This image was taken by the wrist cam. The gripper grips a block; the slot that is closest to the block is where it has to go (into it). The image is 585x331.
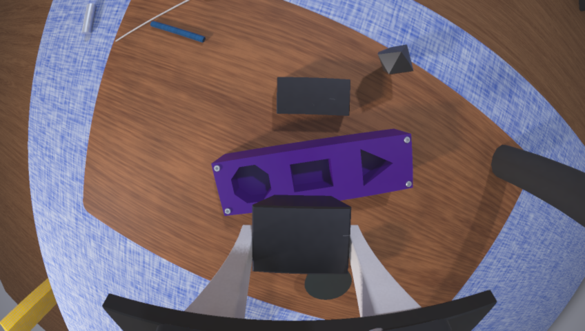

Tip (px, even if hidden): (302, 215)
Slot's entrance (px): (312, 175)
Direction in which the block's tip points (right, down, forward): [0.05, 0.06, 1.00]
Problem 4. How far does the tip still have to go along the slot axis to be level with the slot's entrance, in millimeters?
Can't tell exactly at this size: roughly 73 to 98 mm. A closer look would help.
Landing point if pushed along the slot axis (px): (300, 179)
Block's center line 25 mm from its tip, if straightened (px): (303, 233)
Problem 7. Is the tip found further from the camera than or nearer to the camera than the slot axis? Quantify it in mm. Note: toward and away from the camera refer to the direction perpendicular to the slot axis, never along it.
Further, 2.9 mm
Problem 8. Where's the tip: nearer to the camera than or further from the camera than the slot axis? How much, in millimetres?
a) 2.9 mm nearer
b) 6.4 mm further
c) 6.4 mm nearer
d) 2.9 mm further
d
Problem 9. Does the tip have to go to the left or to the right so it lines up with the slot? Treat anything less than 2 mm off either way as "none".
Right
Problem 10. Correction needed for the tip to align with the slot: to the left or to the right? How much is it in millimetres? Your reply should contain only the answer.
Right, 11.3 mm
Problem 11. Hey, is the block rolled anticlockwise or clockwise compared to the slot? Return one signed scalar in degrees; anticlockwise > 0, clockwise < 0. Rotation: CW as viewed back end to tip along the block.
-10
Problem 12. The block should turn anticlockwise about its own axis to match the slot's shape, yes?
Yes
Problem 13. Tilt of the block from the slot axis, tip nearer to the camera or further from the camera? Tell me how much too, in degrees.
Further, 18 deg
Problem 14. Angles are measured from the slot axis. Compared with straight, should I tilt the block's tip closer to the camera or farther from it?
Closer to the camera.
